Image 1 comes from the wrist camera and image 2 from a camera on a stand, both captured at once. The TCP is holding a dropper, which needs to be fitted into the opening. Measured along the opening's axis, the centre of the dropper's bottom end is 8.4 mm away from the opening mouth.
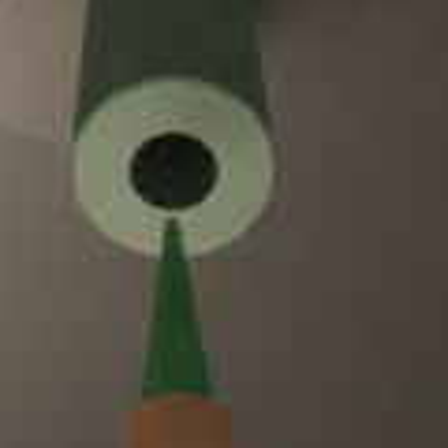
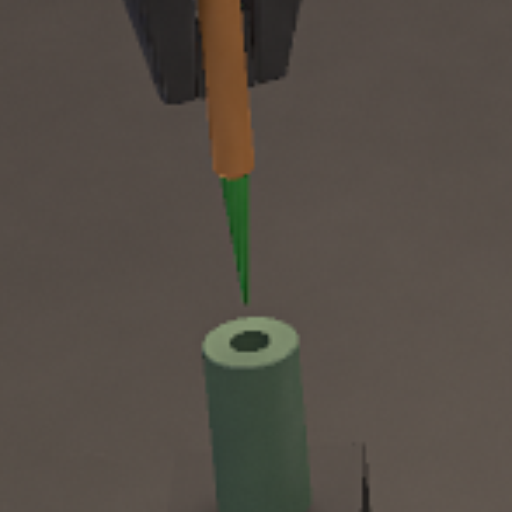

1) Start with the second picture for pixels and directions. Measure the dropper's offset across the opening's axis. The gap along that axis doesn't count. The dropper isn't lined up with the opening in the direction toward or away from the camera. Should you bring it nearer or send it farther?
Nearer
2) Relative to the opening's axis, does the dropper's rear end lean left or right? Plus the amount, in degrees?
0 degrees
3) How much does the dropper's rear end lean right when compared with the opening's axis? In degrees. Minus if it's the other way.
0
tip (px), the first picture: [172, 224]
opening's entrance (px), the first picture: [173, 172]
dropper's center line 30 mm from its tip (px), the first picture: [177, 428]
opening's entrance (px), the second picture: [249, 341]
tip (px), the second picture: [246, 303]
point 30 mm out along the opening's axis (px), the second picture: [237, 211]
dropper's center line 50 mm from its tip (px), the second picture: [225, 82]
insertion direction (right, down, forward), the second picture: [0.06, 0.93, 0.36]
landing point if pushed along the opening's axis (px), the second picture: [249, 339]
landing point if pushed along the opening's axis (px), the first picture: [170, 180]
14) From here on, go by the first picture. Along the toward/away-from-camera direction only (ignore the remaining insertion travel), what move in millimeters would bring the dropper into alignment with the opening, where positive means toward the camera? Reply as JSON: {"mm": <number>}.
{"mm": 0.8}
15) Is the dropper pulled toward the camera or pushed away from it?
pushed
